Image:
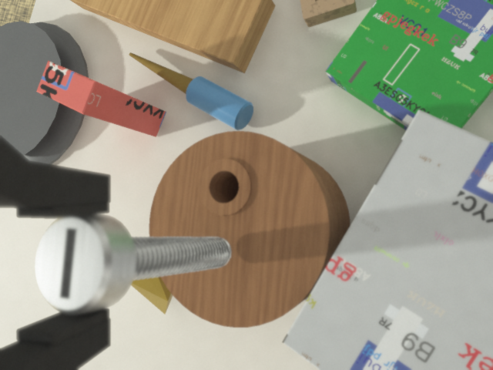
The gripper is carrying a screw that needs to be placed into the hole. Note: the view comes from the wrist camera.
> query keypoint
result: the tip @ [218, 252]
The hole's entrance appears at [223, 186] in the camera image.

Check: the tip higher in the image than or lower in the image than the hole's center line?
lower
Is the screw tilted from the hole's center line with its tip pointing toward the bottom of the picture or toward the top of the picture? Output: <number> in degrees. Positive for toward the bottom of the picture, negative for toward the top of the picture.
3
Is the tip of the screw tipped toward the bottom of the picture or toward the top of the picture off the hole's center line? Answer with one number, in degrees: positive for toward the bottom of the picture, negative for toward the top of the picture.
3
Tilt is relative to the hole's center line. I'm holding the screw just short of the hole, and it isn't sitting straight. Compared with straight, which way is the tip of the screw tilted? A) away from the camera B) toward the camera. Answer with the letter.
B
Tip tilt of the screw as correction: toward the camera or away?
As correction, the tip should be tilted 2° away from the camera.
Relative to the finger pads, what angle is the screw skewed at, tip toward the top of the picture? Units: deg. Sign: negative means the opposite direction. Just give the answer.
-7
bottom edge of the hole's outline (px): [224, 203]
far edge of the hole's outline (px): [209, 187]
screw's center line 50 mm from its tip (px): [137, 258]
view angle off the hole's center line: 25°
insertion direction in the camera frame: [0.37, 0.07, 0.93]
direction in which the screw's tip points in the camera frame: [0.39, 0.11, 0.91]
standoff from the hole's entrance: 4.0 mm
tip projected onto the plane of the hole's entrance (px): [222, 251]
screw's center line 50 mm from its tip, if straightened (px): [141, 266]
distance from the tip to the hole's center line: 25.6 mm
